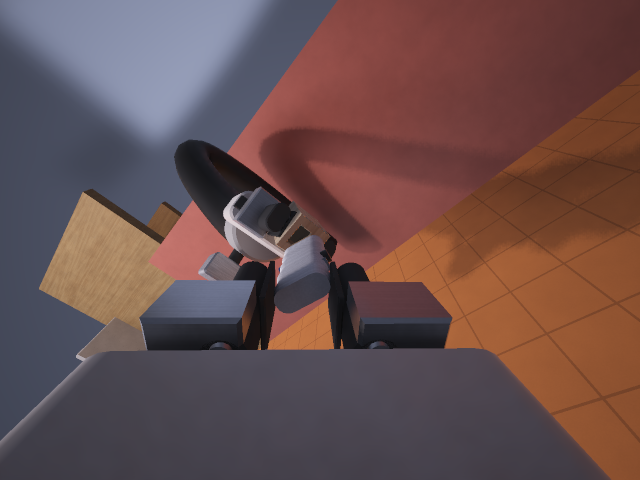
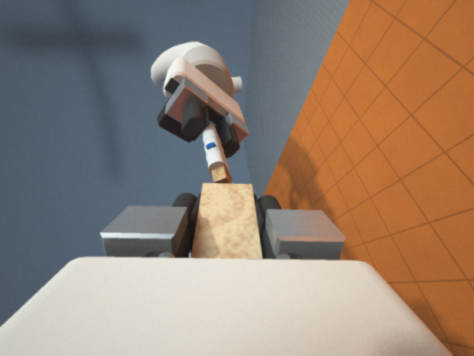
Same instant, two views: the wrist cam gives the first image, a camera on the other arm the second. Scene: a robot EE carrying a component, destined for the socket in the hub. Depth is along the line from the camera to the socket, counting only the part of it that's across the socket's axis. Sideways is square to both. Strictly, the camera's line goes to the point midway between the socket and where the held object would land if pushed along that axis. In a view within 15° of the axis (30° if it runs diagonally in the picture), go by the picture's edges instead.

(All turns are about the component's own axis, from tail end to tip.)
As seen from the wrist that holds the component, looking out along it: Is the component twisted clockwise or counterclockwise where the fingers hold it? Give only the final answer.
counterclockwise

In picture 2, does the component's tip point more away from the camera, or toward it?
toward

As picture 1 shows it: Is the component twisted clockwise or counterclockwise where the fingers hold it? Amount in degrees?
counterclockwise, 31 deg
